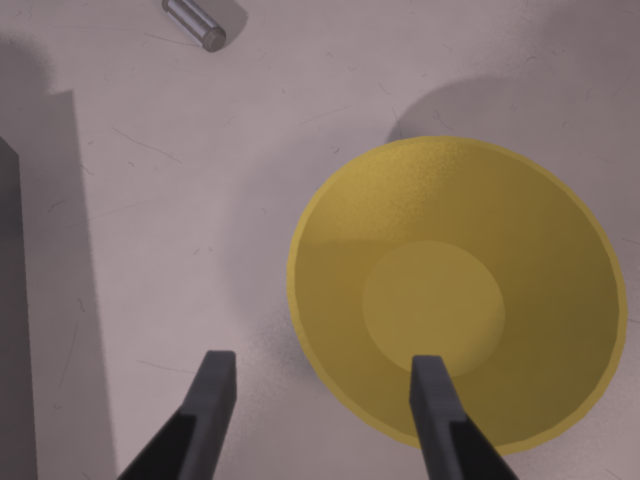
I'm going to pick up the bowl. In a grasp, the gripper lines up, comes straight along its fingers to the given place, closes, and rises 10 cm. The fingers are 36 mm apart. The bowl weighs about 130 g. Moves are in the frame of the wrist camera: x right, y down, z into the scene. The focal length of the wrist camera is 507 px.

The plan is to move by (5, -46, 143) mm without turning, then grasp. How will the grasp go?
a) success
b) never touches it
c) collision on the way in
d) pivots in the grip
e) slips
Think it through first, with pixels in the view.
Open fingertips: (295, 204) and (368, 205)
Their height above the table: 35 mm
Way in: clear.
The fingers overlap it by 21 mm from their tips.
Width at the pads: 26 mm
Once gripped, the pads press on it about 20° from head-on.
Weight: about 130 g
Center of mass: (440, 295)
That's more twist than the pads can resist.
Answer: d

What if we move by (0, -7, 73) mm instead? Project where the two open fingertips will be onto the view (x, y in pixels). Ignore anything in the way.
(270, 300) and (373, 302)

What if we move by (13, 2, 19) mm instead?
(302, 362) and (449, 365)

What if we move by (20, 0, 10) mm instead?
(333, 363) and (491, 366)

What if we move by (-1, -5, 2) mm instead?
(233, 350) and (403, 354)

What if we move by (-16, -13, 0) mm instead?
(161, 313) and (334, 317)

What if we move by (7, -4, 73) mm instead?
(289, 308) and (392, 310)

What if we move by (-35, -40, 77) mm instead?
(173, 207) and (273, 209)
